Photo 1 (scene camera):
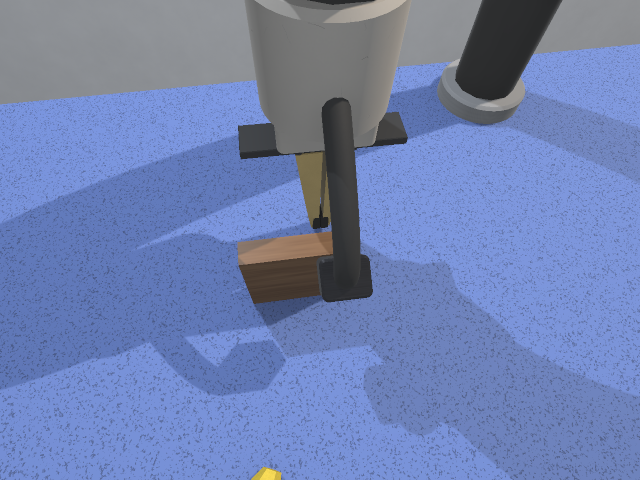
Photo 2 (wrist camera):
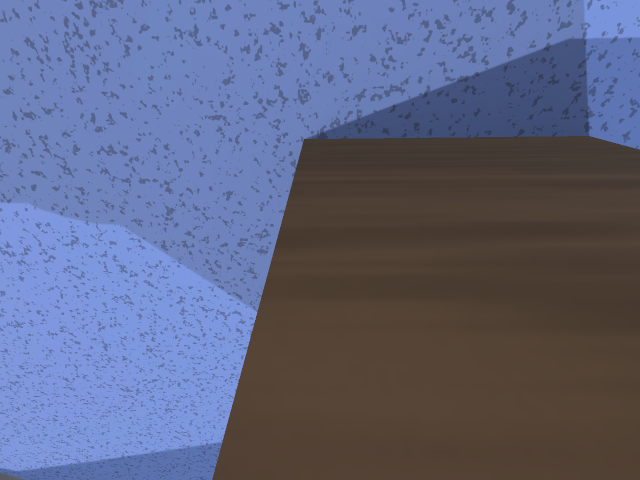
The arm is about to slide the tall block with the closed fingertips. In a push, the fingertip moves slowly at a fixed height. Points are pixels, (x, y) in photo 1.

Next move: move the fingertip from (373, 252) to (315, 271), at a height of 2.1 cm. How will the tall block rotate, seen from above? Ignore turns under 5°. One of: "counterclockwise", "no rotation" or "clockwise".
no rotation
